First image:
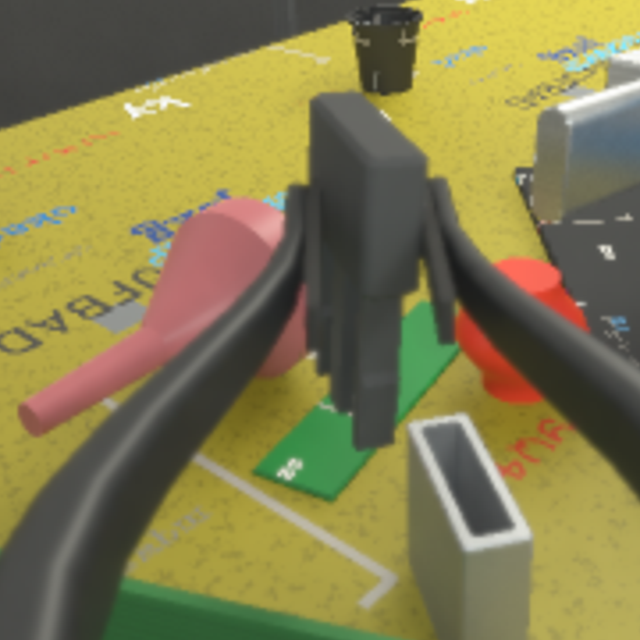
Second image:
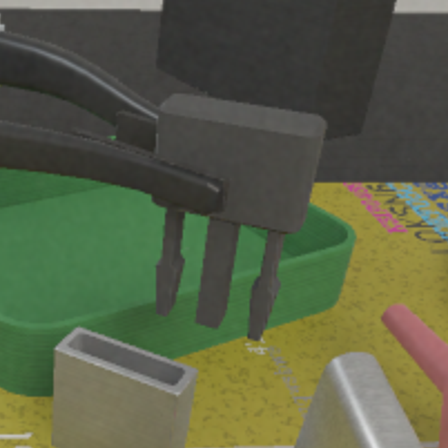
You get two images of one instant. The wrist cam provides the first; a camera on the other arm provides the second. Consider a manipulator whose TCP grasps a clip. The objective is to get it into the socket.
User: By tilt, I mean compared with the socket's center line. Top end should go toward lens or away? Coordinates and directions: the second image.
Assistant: away

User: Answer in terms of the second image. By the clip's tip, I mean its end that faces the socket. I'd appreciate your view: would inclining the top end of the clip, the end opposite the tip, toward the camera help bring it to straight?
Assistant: No

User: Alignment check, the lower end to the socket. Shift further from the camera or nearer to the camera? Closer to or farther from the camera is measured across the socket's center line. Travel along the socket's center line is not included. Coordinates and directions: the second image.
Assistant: nearer

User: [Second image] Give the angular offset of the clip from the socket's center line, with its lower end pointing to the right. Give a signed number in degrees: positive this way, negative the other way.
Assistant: 1

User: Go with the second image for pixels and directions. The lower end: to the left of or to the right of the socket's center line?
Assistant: right

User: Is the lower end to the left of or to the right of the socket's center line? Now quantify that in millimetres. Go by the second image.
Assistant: right, 17.9 mm

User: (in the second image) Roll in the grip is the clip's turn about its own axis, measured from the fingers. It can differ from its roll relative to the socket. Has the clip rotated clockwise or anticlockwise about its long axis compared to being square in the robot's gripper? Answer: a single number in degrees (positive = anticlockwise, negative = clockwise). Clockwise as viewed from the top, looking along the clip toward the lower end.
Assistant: 16

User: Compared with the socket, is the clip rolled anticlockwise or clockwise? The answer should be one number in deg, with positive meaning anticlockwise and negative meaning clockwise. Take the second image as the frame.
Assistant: 5

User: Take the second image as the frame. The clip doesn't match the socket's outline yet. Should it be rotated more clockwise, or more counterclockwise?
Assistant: It should be rotated more clockwise.
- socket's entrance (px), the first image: (465, 474)
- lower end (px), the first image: (351, 405)
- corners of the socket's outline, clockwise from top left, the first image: (419, 426), (459, 420), (518, 529), (471, 538)
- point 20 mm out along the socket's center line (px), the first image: (466, 368)
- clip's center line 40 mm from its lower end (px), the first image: (362, 181)
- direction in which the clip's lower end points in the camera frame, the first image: [-0.04, 0.91, 0.41]
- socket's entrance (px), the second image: (125, 357)
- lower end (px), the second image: (210, 320)
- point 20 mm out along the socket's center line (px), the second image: (132, 282)
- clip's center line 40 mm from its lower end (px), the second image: (234, 157)
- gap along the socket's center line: 7.0 mm
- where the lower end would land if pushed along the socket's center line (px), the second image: (205, 344)
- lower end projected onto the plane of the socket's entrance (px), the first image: (353, 439)
